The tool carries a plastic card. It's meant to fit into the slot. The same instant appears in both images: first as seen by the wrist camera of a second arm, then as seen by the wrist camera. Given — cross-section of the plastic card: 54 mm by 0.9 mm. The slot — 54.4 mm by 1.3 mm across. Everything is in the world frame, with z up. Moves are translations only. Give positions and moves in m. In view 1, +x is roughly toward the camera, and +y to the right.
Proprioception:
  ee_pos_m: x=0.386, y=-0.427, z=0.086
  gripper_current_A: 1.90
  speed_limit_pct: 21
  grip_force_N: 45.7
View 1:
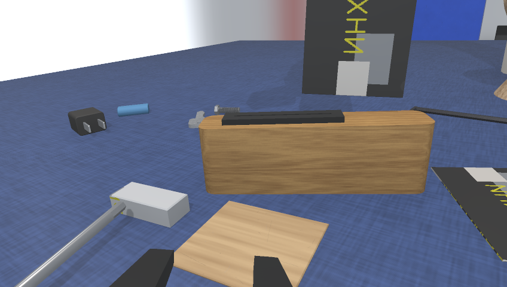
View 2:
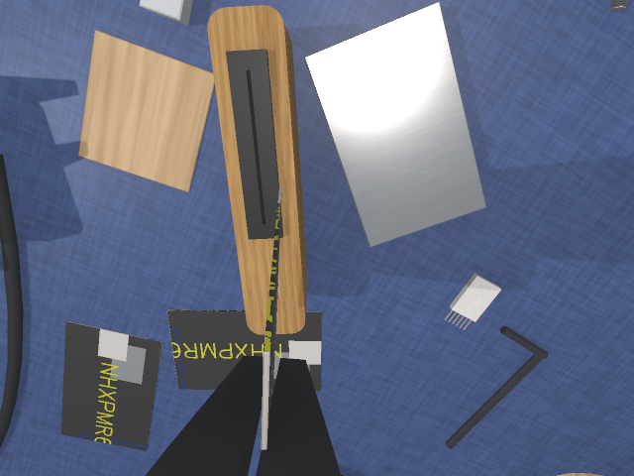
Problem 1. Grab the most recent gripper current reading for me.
1.90 A
